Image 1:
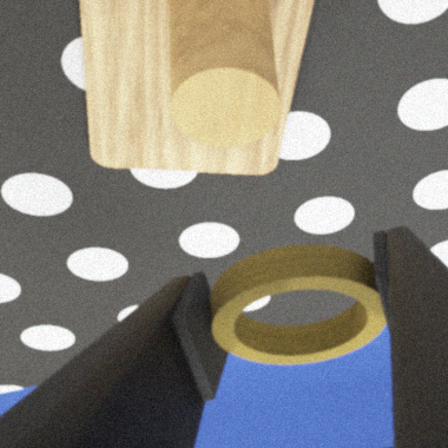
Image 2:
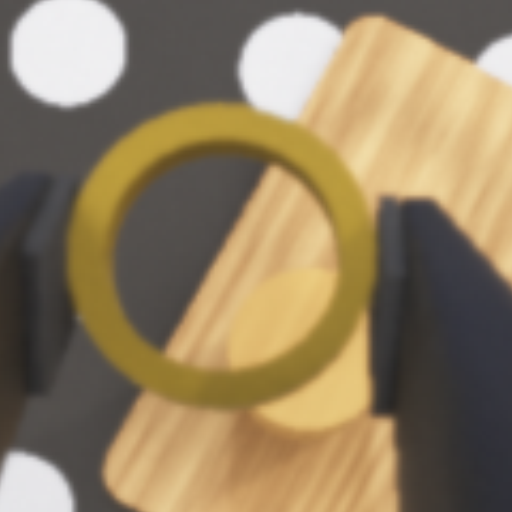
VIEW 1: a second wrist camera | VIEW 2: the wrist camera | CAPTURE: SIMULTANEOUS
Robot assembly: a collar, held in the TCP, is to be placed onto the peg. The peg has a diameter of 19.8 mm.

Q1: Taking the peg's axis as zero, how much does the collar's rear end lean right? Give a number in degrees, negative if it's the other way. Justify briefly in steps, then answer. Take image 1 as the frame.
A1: Leading end at [298, 293]
10 mm back along its center line: [304, 348]
If it were straight, that would be at [304, 348]
The difference has a component of 0.0 px left
At about 6.53 px/mm, that's 0.0 / 6.53 = 0.0 mm
Its rear end leans asin(0.0 / 10) = 0° that way
So: 0

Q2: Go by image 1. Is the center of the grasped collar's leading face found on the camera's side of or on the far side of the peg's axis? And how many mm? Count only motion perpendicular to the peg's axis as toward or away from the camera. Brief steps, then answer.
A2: Leading end at [298, 293], peg at [226, 109]
Gap along the axis ≈ 40.1 mm
Pushed straight on, it lands at [277, 107]
Its miss has a component of 1.5 px away from the camera
Scale that way ≈ 3.96 px/mm
Offset = 1.5 / 3.96 = 0.4 mm
So: Far side, 0.4 mm

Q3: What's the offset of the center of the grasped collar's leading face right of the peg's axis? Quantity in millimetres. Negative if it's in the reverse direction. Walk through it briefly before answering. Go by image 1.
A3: Leading end at [298, 293], peg at [226, 109]
Gap along the axis ≈ 40.1 mm
Pushed straight on, it lands at [277, 107]
Its miss has a component of 51.0 px right
Scale that way ≈ 5.48 px/mm
Offset = 51.0 / 5.48 = 9.3 mm
So: 9.3
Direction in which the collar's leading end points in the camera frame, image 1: [-0.12, -0.87, 0.49]
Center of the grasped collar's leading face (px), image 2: [224, 264]
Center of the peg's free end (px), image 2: [309, 348]
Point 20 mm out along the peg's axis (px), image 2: [313, 326]
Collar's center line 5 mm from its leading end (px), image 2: [222, 254]
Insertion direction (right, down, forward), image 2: [-0.01, 0.15, 0.99]
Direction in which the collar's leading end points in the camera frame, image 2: [-0.01, 0.15, 0.99]
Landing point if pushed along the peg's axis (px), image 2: [237, 322]

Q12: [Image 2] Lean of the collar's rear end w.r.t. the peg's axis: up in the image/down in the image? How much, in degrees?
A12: 0 degrees
